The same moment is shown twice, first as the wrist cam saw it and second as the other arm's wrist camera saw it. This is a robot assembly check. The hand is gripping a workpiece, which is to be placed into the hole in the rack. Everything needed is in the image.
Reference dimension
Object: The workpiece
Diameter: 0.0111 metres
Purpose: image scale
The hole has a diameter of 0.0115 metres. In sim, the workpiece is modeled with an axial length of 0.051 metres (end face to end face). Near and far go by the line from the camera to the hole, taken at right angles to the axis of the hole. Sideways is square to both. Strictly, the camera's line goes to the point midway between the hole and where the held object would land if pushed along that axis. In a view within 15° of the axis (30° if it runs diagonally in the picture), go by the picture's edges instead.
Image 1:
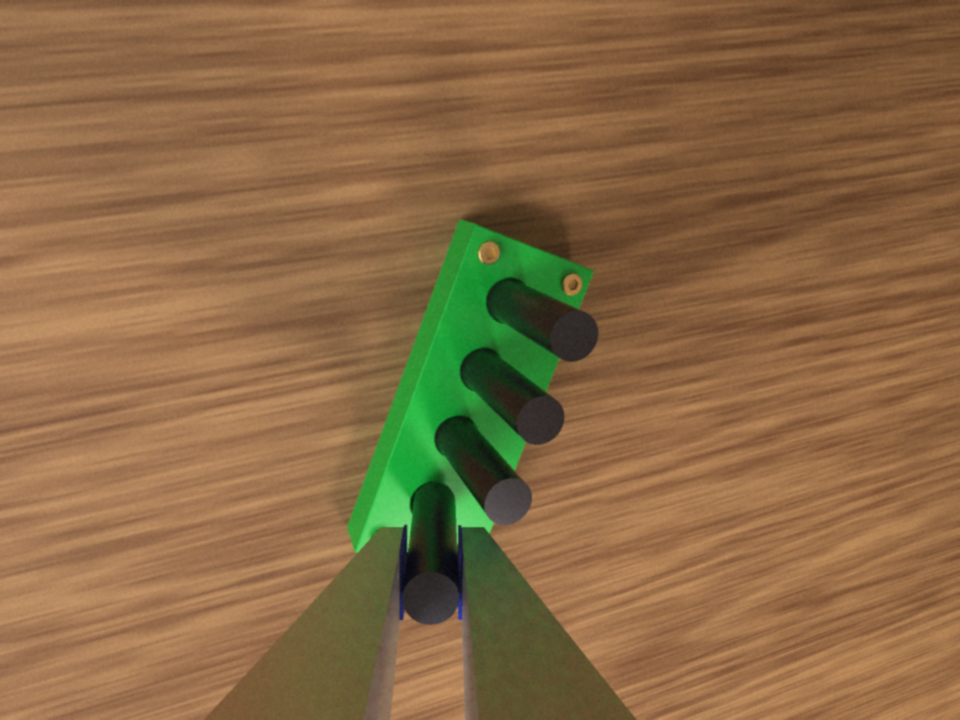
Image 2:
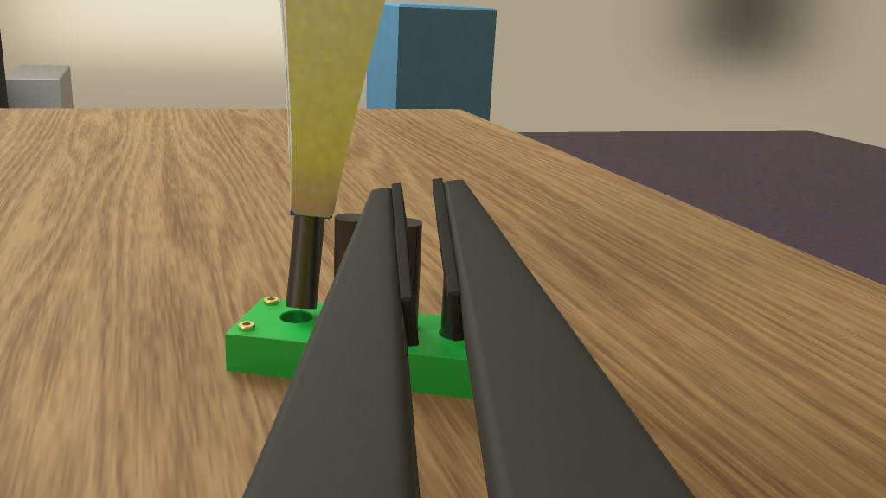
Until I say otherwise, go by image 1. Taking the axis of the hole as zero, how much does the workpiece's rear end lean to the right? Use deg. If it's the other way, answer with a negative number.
-11
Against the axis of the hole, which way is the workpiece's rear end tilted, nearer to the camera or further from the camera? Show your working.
Tip at [434, 502]
50 mm back along its center line: [430, 595]
If it were straight, that would be at [500, 613]
The difference has a component of 45.0 px nearer to the camera
At about 4.06 px/mm, that's 45.0 / 4.06 = 11.1 mm
Its rear end leans asin(11.1 / 50) = 13° that way, so its tip points further from the camera
Answer: nearer
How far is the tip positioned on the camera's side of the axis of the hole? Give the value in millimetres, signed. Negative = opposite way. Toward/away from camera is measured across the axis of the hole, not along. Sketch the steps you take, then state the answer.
Image 1: tip at [434, 502], hole at [431, 501]
Image 2: tip at [301, 307], hole at [296, 316]
Let g be the gap along the axis, d the offset away from image 1's camera, and s the offset to the right in image 1
s ≈ 0.7 mm
In image 1 it looks 0.5 mm out along the axis: 0.51 g + 0.86 d = 0.5
In image 2 it looks 3.3 mm out along the axis: 0.93 g - 0.19 d - 0.33 s = 3.3
Solving: g = 3.5 mm, d = -1.5 mm
Answer: +1.5
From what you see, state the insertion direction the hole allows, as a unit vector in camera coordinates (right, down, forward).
[-0.32, -0.27, 0.91]
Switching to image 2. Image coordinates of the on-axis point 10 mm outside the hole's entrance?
[296, 290]
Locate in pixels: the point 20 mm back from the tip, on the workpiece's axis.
[306, 251]
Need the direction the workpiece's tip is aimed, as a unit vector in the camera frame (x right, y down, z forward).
[-0.09, 1.00, 0.00]
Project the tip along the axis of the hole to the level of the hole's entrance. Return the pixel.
[301, 316]
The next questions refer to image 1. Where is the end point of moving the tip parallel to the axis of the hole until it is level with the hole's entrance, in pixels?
[431, 496]
